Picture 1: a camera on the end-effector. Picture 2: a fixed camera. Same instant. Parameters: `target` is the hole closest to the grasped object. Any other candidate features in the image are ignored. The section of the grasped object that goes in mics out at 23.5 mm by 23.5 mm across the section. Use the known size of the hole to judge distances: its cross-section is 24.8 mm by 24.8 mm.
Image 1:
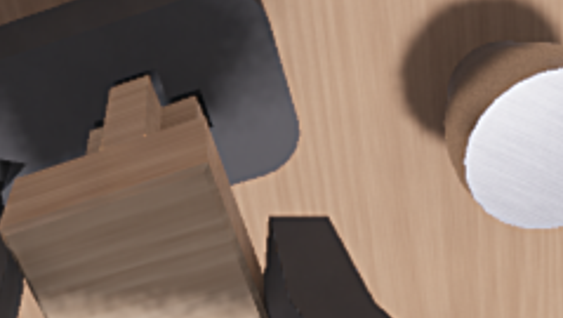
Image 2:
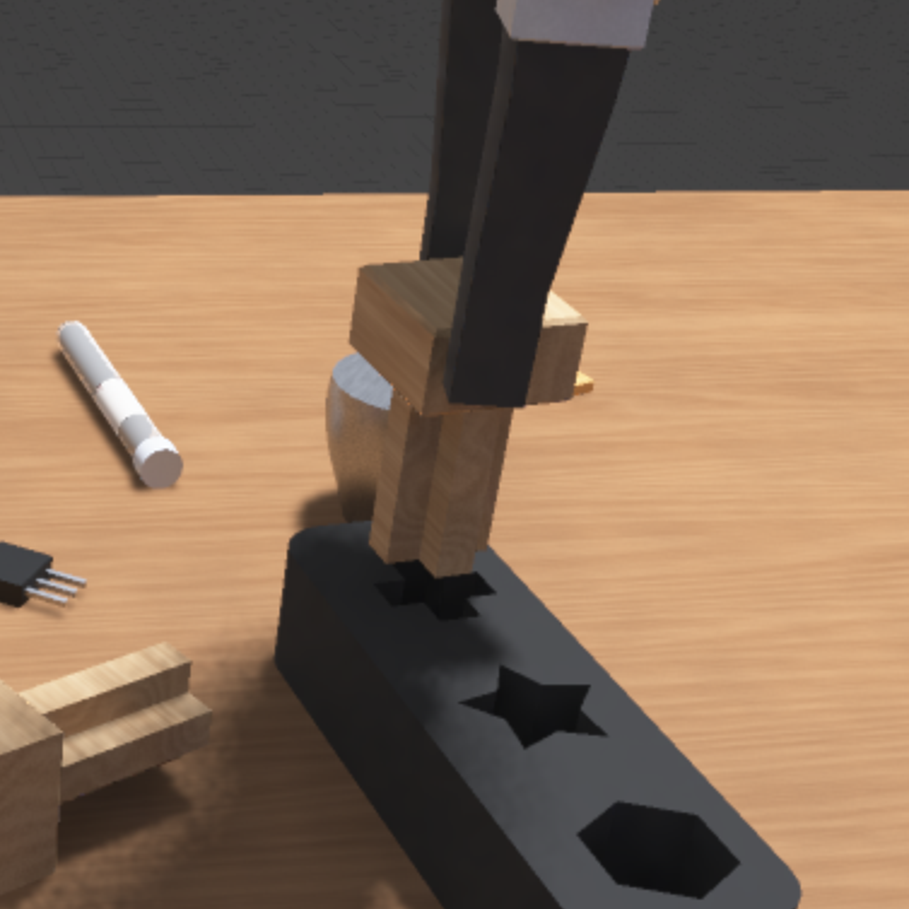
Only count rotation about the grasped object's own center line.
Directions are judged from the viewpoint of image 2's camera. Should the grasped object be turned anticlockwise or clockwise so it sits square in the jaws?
Clockwise
